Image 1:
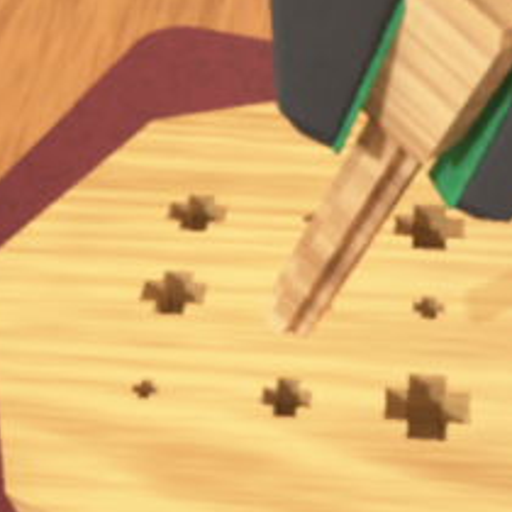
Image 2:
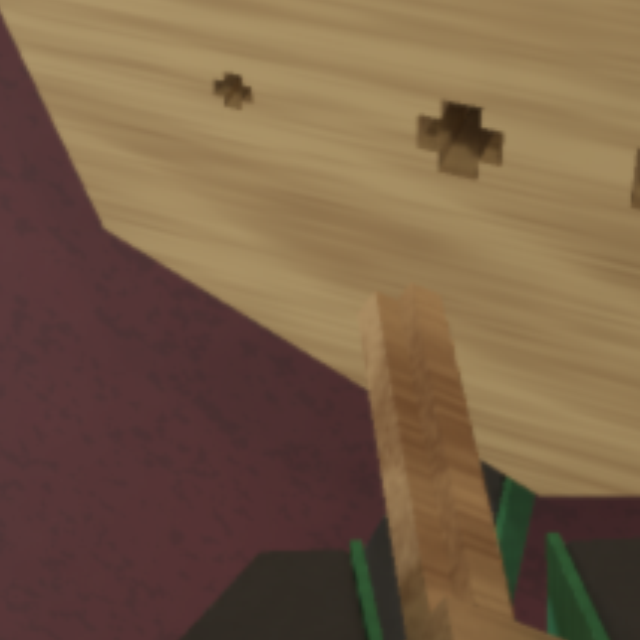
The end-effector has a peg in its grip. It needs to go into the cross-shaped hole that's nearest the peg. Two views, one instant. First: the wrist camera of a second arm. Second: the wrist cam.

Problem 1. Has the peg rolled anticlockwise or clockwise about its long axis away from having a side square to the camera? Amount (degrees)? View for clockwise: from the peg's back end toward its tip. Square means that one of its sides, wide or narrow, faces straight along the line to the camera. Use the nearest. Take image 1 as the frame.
15 degrees clockwise

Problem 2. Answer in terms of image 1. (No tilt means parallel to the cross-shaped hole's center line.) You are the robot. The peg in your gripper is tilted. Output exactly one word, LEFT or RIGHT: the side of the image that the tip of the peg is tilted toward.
LEFT

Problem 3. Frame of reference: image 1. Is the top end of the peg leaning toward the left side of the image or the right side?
Right side

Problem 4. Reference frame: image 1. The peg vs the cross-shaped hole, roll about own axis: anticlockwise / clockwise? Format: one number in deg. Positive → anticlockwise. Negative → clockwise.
-30

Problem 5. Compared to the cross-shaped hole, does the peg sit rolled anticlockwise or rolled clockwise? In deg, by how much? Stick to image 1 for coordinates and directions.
30 degrees clockwise

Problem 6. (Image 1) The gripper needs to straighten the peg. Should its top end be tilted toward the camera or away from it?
away

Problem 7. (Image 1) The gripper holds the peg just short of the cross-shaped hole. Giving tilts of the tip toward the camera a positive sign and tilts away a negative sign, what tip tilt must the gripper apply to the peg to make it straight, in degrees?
+5°

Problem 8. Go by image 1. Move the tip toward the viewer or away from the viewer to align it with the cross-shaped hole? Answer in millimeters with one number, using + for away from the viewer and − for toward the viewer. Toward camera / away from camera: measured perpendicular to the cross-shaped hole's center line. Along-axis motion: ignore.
4.1

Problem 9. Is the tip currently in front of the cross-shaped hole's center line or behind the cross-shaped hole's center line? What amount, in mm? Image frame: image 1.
4.1 mm in front

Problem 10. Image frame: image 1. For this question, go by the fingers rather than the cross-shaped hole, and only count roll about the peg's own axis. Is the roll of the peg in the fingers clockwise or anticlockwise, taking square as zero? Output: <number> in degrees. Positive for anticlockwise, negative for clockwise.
-30
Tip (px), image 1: x=287, y=318
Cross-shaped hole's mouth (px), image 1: x=286, y=397
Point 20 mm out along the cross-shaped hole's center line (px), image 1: x=279, y=306
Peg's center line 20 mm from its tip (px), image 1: x=351, y=214
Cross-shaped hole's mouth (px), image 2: x=459, y=140
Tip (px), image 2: x=402, y=318
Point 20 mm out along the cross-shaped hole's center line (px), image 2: x=389, y=266
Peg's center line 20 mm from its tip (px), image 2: x=437, y=500
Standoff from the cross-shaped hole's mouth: 21.5 mm
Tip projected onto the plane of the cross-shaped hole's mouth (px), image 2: x=475, y=178
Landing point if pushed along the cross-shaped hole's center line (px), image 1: x=294, y=416
